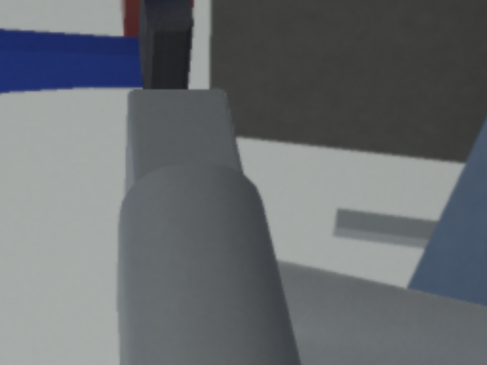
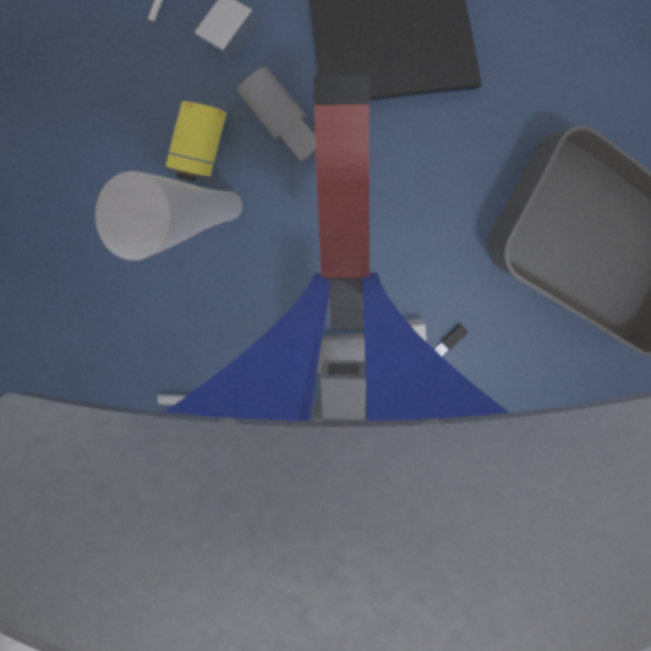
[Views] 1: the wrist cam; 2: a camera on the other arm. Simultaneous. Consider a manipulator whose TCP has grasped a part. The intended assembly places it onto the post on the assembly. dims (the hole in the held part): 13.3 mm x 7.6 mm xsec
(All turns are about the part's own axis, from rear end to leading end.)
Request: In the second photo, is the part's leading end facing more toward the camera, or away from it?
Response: toward
